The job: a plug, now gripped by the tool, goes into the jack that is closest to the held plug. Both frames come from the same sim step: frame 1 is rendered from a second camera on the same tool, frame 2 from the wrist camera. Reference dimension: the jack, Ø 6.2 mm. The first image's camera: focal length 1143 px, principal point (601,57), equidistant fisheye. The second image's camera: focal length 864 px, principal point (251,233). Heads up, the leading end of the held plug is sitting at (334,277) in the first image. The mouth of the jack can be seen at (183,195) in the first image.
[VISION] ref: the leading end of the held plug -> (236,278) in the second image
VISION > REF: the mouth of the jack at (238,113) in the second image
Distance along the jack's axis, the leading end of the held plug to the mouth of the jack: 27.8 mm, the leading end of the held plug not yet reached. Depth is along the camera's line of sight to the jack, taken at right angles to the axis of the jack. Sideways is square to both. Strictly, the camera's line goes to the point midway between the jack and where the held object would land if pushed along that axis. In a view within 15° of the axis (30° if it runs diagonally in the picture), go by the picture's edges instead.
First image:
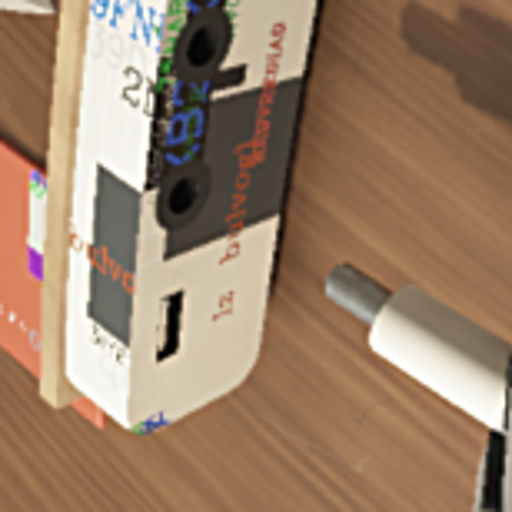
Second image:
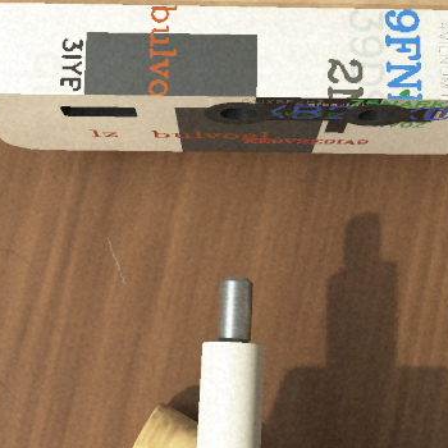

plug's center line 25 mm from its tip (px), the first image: (480,371)
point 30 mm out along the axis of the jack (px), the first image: (334,290)
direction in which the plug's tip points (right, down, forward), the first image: [-0.83, -0.40, 0.38]
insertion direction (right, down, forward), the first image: [-0.85, -0.36, 0.38]
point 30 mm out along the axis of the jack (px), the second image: (237,289)
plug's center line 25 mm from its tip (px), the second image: (229,432)
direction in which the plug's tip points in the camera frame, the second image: [0.04, -0.98, 0.20]
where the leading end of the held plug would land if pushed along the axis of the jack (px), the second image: (238,118)
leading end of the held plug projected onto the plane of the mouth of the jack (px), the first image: (195,190)

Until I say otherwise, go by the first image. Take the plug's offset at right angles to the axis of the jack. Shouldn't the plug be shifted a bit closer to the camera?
Yes

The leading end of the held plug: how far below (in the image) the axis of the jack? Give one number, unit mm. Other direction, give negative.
-1.6

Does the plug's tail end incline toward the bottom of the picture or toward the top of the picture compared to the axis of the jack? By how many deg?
down, 2°

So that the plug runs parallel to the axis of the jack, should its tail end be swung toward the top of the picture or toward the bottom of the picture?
up

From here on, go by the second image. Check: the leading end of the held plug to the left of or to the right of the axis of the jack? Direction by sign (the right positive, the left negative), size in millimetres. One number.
0.0
